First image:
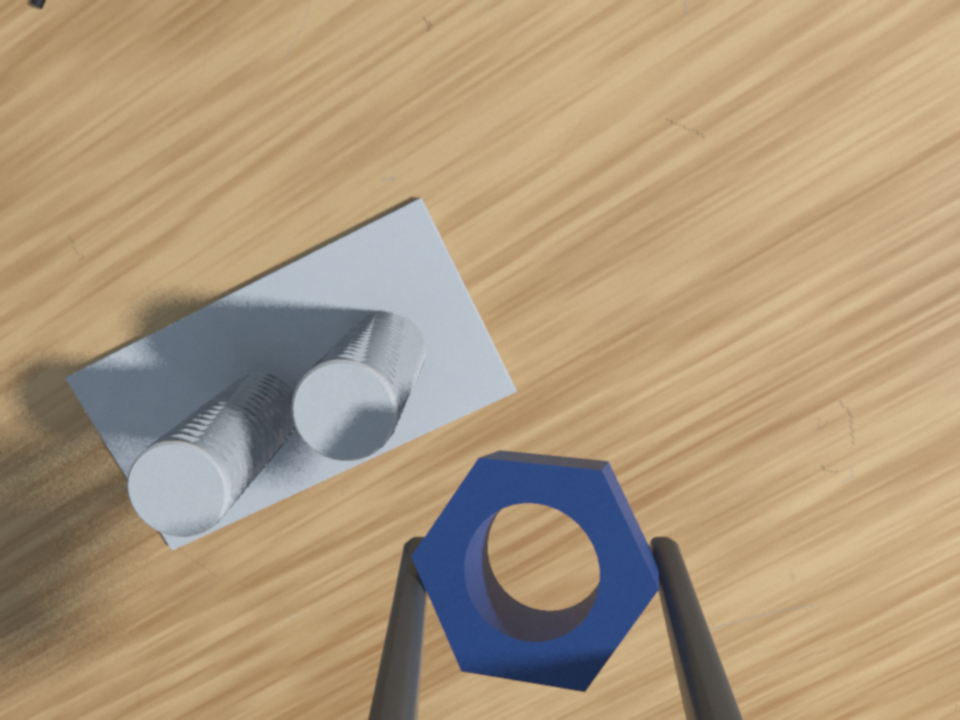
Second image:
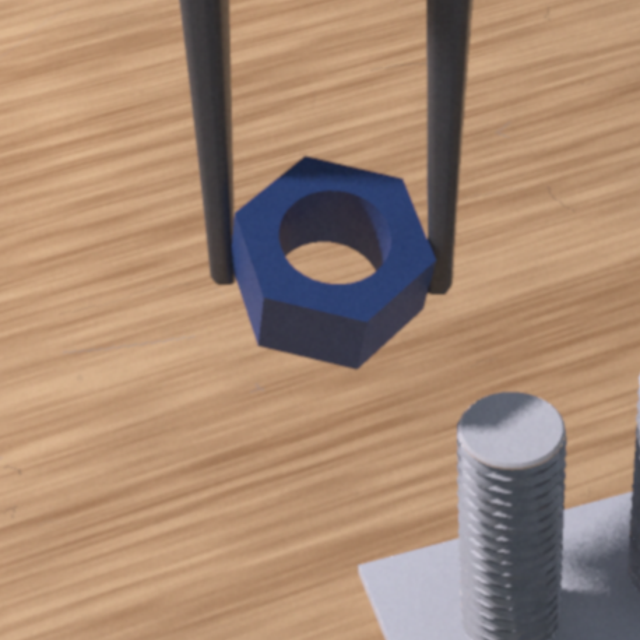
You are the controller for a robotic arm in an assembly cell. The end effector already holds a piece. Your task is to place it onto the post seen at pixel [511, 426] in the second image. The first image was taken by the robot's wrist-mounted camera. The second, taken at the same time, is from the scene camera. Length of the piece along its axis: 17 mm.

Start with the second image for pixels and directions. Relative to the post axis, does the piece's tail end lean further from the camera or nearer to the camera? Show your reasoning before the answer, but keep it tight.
Leading end at [326, 287]
10 mm back along its center line: [331, 257]
If it were straight, that would be at [323, 245]
The difference has a component of 10.1 px nearer to the camera
At about 3.47 px/mm, that's 10.1 / 3.47 = 2.9 mm
Its tail end leans asin(2.9 / 10) = 17° that way, so its leading end points further from the camera
=> nearer
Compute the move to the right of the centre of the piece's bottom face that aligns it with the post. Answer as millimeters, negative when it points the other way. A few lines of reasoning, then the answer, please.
Leading end at [326, 287], post at [511, 426]
Gap along the axis ≈ 12.7 mm
Pushed straight on, it lands at [330, 338]
Its miss has a component of 177.4 px to the left
Scale that way ≈ 5.4 px/mm
Offset = 177.4 / 5.4 = 32.9 mm
=> 32.9
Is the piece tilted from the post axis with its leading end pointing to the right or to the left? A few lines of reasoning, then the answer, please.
Leading end at [326, 287]
10 mm back along its center line: [331, 257]
If it were straight, that would be at [323, 245]
The difference has a component of 8.0 px to the right
At about 5.47 px/mm, that's 8.0 / 5.47 = 1.5 mm
Its tail end leans asin(1.5 / 10) = 9° that way, so its leading end points to the left
=> left
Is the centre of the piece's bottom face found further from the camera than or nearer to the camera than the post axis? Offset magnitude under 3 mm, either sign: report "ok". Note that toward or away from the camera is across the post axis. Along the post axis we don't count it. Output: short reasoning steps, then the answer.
The second image: leading end at [326, 287], post at [511, 426]
The first image: leading end at [546, 549], post at [343, 412]
Let g be the gap along the axis, d the offset away from the second image's camera, and s the offset to the right in the second image
s ≈ -32.8 mm
In the second image it looks 25.3 mm out along the axis: 0.71 g + 0.7 d + 0.05 s = 25.3
In the first image it looks 41.3 mm across the axis (right is positive): 0.7 d - 0.71 s = 41.3
Solving: g = 12.6 mm, d = 25.7 mm
=> further
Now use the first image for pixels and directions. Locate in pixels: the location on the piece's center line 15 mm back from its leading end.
[532, 569]
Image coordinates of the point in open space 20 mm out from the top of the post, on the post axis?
[316, 449]
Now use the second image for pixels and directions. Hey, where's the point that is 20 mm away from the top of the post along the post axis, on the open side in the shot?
[512, 344]
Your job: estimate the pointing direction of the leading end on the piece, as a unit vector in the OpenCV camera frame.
[-0.10, 0.56, 0.82]
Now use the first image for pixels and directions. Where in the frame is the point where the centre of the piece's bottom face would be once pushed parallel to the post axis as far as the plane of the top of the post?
[542, 517]
